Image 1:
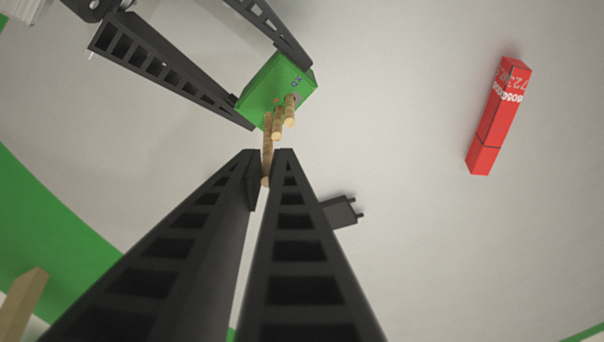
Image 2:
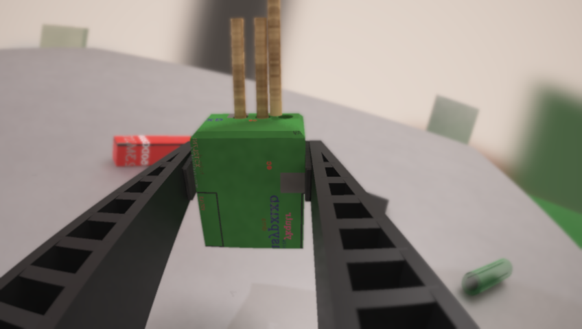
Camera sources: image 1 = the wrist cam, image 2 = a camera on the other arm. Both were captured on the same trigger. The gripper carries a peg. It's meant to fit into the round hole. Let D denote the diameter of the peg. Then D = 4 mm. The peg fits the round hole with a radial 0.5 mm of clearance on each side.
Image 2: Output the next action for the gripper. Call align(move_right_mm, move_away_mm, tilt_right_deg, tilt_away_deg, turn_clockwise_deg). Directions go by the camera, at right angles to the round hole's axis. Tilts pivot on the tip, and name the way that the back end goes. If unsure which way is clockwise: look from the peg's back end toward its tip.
align(3.0, 2.3, 1, -3, 0)
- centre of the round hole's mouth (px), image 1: [268, 122]
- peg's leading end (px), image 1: [268, 115]
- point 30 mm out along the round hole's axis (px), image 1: [264, 147]
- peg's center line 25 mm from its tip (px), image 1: [268, 136]
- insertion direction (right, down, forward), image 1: [-0.04, -0.46, 0.88]
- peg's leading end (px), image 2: [275, 114]
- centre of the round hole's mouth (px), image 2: [285, 116]
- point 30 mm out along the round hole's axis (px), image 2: [284, 25]
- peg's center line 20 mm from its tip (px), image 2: [274, 52]
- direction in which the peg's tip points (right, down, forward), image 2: [0.01, 0.94, 0.35]
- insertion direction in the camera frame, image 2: [0.00, 0.92, 0.40]
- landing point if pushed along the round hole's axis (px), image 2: [276, 118]
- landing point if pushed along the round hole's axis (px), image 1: [268, 114]
